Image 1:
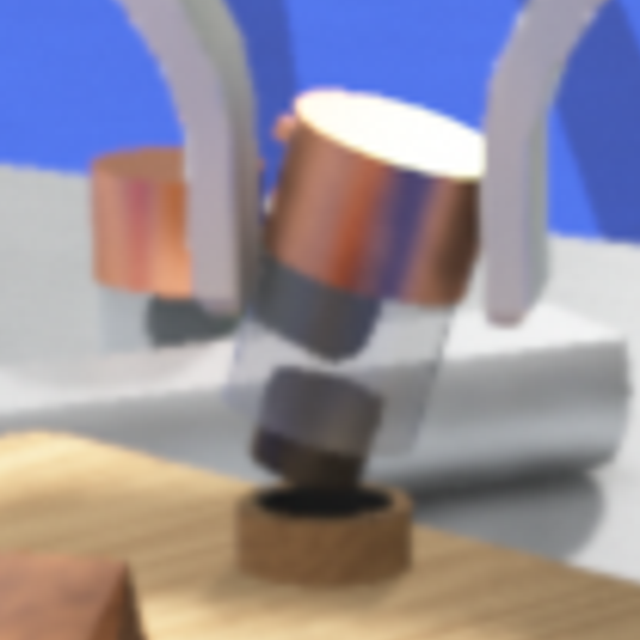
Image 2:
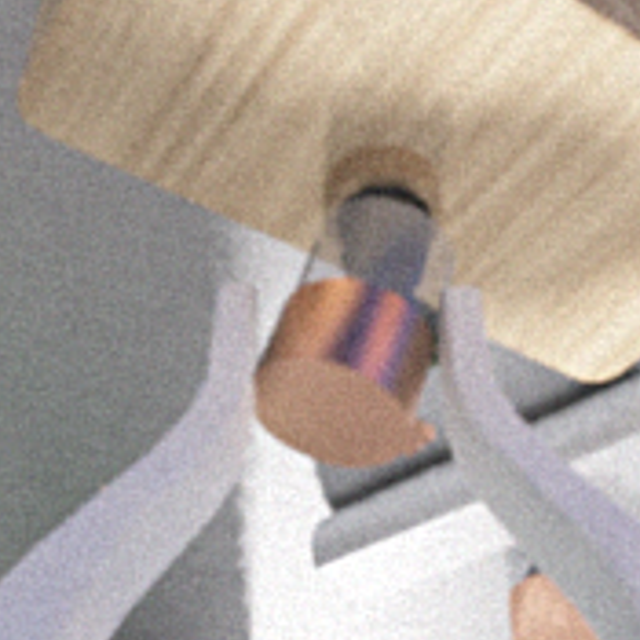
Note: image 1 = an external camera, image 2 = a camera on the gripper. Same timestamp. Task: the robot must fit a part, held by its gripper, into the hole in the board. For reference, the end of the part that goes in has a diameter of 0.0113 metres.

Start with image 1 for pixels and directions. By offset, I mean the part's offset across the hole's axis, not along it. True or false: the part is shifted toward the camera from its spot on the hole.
True
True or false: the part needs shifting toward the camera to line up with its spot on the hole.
False
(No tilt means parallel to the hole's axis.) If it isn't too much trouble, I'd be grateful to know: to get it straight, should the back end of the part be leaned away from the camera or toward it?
Away
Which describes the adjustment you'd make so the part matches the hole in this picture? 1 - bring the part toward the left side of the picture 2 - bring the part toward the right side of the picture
2
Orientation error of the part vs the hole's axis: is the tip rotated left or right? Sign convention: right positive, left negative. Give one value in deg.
-16
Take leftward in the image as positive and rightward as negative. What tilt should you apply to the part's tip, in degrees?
-16°
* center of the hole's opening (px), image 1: (324, 500)
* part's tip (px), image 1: (304, 469)
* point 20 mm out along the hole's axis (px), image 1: (323, 297)
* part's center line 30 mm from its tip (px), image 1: (390, 176)
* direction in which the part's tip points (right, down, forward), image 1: [-0.28, 0.88, 0.39]
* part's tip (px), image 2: (395, 226)
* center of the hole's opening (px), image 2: (383, 220)
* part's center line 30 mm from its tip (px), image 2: (337, 389)
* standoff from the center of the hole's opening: 3.7 mm
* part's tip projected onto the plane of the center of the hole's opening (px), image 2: (394, 207)
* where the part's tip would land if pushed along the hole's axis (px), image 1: (304, 506)
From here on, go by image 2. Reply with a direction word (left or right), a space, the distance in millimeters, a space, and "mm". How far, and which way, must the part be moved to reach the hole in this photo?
left 1.6 mm
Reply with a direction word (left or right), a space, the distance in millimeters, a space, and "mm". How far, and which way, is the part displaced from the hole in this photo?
right 1.6 mm
